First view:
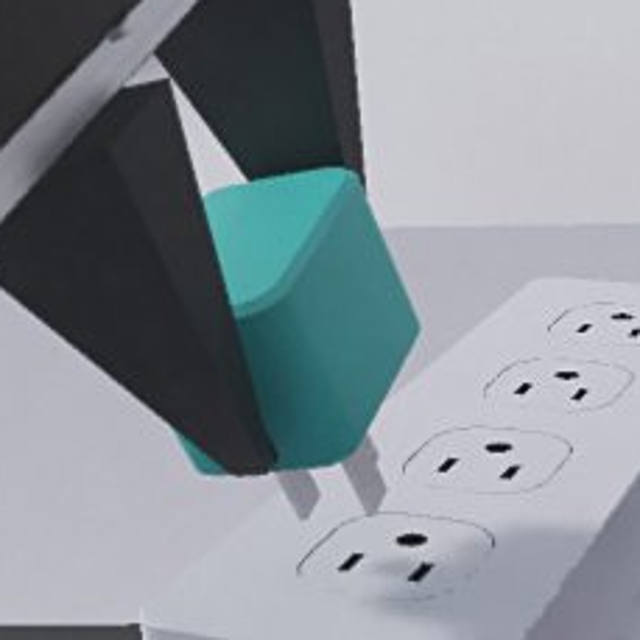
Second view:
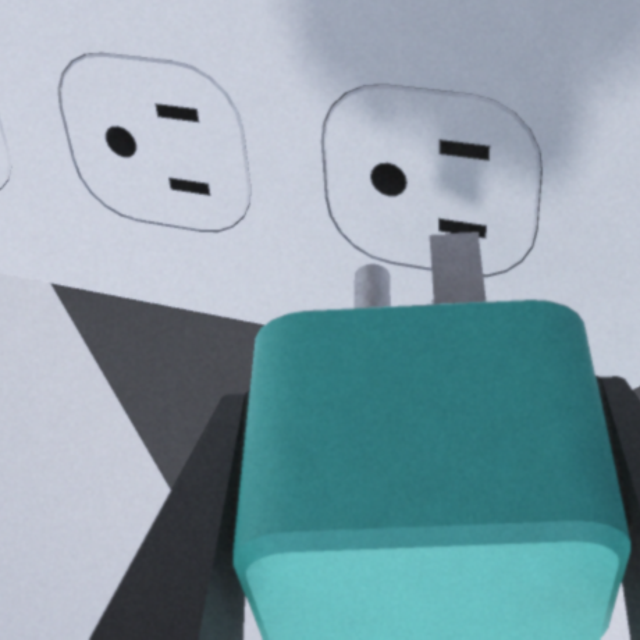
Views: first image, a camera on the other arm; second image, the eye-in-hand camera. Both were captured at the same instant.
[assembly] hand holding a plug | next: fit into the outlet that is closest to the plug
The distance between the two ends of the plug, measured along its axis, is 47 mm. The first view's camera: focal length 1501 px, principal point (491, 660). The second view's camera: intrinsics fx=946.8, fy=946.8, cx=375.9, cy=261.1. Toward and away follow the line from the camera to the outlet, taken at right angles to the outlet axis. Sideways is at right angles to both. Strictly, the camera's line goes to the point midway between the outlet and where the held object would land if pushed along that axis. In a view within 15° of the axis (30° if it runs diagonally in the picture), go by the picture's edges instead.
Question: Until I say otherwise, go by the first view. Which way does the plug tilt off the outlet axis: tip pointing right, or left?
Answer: right

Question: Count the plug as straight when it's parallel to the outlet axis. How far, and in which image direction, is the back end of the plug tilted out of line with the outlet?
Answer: 19° to the left

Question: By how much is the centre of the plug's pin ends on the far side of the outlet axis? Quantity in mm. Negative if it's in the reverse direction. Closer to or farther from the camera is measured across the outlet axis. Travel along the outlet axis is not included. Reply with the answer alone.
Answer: +1

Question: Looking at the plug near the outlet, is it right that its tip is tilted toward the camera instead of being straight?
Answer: No
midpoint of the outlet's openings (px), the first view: (397, 554)
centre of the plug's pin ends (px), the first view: (355, 486)
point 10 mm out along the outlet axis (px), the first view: (394, 499)
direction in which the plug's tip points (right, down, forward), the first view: [0.32, 0.68, 0.66]
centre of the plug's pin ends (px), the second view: (415, 271)
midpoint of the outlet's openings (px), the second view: (427, 185)
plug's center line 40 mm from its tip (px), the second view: (429, 548)
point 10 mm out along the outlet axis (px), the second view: (407, 221)
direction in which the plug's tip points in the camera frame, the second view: [-0.01, -0.73, 0.69]
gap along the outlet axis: 12 mm
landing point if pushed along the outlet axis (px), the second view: (440, 223)
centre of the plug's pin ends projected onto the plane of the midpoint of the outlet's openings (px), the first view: (360, 554)
